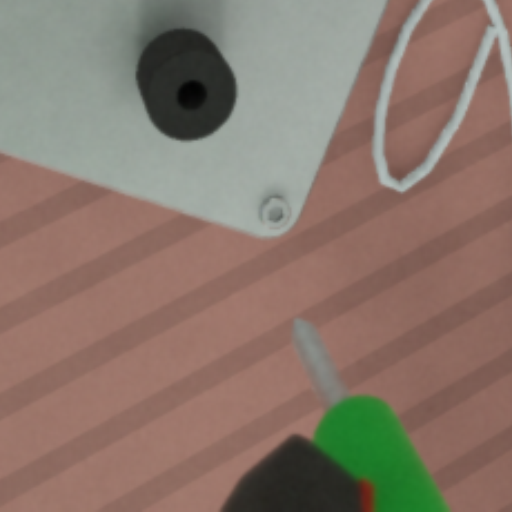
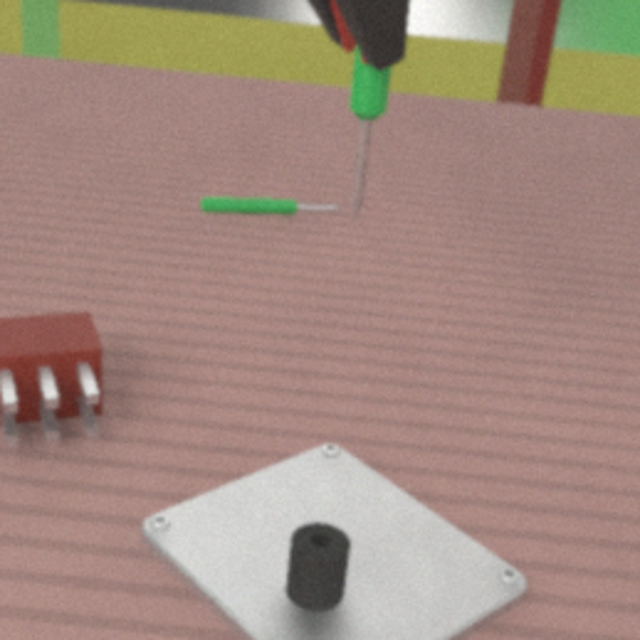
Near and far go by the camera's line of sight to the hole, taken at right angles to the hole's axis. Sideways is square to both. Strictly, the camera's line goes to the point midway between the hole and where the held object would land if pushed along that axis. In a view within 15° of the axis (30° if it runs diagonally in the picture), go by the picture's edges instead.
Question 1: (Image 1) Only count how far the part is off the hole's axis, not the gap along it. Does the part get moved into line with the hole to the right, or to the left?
right

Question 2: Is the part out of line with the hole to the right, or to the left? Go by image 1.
left

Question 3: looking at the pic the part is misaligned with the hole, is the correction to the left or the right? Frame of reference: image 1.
to the right
